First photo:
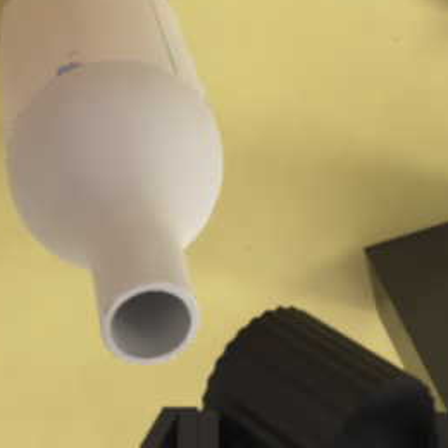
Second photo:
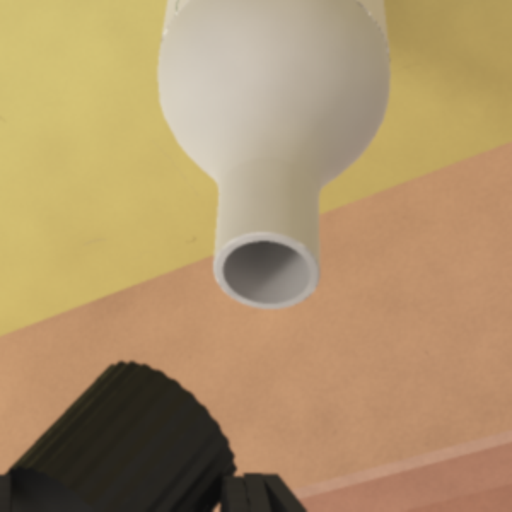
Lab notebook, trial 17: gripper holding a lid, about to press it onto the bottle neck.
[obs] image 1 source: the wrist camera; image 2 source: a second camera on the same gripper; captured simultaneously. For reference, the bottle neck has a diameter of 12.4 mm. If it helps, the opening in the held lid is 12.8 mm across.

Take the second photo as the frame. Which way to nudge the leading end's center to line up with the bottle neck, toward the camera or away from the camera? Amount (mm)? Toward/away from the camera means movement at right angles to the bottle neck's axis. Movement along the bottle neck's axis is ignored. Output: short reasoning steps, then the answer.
The second photo: leading end at (166, 428), bottle neck at (266, 272)
The first photo: leading end at (262, 384), bottle neck at (150, 325)
Let g be the gap along the axis, d the offset away from the second photo's camera, and s the offset to the right in the second photo
s ≈ -9.9 mm
In the second photo it looks 17.3 mm out along the axis: 0.7 g + 0.72 d + 0.03 s = 17.3
In the first photo it looks 8.9 mm out along the axis: 0.62 g - 0.78 d - 0.09 s = 8.9
Solving: g = 19.6 mm, d = 5.3 mm
Answer: toward, 5.3 mm

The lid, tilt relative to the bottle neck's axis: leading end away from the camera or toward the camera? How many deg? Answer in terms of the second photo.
toward, 2 degrees

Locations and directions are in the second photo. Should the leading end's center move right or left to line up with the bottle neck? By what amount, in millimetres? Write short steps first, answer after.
Leading end at (166, 428), bottle neck at (266, 272)
Gap along the axis ≈ 19.8 mm
Pushed straight on, it lands at (180, 296)
Its miss has a component of 84.1 px left
Scale that way ≈ 8.5 px/mm
Offset = 84.1 / 8.5 = 9.9 mm
Answer: right, 9.9 mm

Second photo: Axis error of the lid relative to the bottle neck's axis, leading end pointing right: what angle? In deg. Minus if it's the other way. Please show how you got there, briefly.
Leading end at (166, 428)
10 mm back along its center line: (110, 492)
If it were straight, that would be at (158, 508)
The difference has a component of 49.8 px left
At about 9.79 px/mm, that's 49.8 / 9.79 = 5.1 mm
Its rear end leans asin(5.1 / 10) = 31° that way, so its leading end points right
Answer: 31
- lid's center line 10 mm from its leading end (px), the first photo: (329, 429)
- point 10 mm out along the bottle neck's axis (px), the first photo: (162, 378)
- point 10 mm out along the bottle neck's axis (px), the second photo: (264, 336)
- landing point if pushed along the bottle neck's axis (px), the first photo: (227, 276)

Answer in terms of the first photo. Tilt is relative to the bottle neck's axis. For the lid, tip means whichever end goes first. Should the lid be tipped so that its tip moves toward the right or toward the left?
Its tip should move toward the right.
